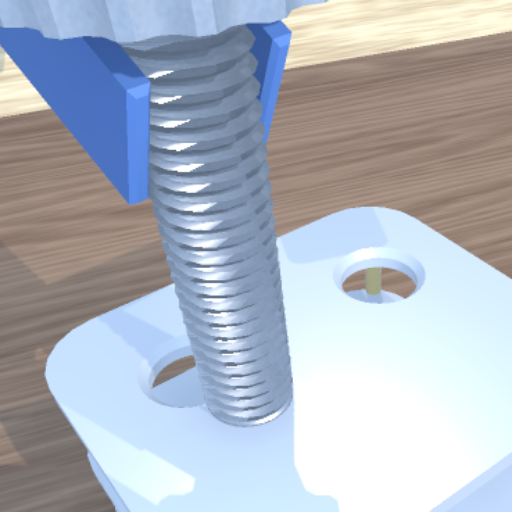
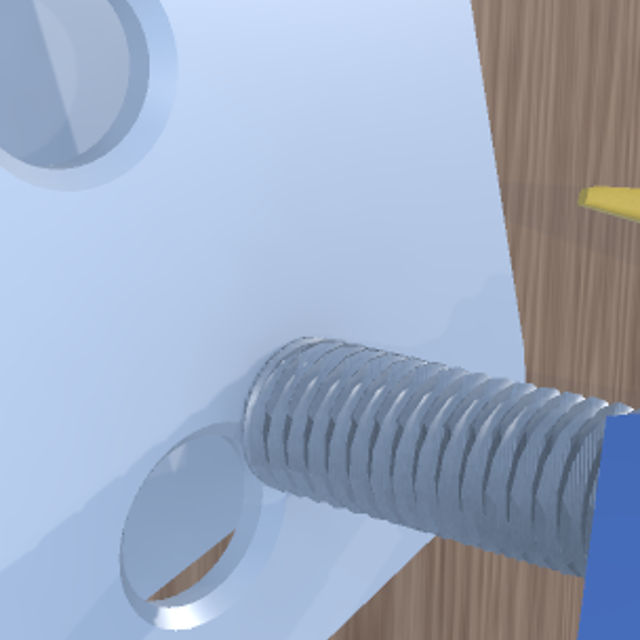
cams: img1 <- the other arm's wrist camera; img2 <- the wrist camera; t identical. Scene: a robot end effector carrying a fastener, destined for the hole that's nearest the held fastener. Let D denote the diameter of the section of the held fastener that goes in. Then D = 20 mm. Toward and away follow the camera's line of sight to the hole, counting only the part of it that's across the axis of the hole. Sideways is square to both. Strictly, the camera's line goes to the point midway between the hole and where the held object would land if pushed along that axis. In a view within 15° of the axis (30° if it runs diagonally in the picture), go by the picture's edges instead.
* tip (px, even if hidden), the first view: (250, 395)
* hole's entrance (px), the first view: (191, 368)
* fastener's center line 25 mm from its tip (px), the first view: (233, 306)
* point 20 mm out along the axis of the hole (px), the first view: (171, 299)
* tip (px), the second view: (296, 410)
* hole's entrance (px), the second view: (208, 524)
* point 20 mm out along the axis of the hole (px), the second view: (337, 566)
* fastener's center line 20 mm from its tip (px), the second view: (421, 443)
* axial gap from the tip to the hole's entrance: 0.2 mm
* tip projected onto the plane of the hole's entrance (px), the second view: (295, 410)
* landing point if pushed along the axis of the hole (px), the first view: (250, 396)
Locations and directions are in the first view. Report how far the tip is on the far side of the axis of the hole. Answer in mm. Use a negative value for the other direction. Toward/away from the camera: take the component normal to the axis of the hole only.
-12.8
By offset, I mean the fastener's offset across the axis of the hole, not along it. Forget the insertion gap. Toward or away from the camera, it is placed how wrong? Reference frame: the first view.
Too much toward the camera
